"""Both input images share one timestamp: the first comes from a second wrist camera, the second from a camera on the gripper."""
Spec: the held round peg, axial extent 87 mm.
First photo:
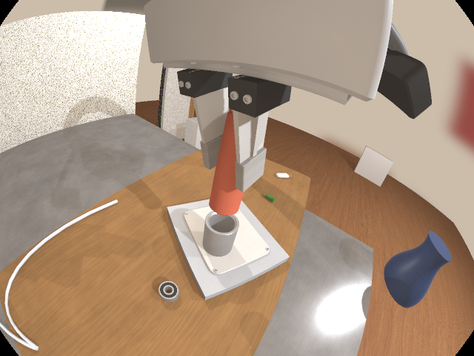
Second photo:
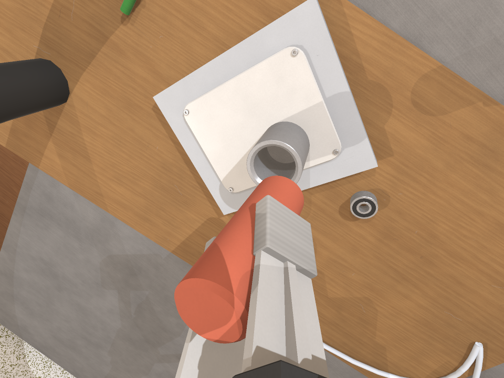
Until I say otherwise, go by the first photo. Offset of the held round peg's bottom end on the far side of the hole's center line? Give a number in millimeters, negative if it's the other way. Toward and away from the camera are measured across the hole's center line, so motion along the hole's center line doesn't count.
-11

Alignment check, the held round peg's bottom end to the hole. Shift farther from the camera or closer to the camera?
farther
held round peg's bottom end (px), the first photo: [223, 207]
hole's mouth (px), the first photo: [222, 221]
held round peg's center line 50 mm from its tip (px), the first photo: [235, 158]
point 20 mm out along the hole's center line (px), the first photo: [225, 208]
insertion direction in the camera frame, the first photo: [-0.20, 0.83, 0.52]
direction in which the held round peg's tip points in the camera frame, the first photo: [-0.23, 0.87, 0.44]
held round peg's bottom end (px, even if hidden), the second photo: [280, 196]
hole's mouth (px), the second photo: [273, 167]
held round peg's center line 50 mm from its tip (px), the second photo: [248, 248]
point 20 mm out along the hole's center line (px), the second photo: [266, 180]
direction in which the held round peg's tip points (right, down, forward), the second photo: [0.35, -0.43, 0.83]
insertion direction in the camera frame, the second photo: [0.28, -0.47, 0.84]
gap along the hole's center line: 31 mm
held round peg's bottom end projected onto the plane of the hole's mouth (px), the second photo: [289, 174]
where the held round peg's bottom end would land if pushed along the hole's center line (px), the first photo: [219, 228]
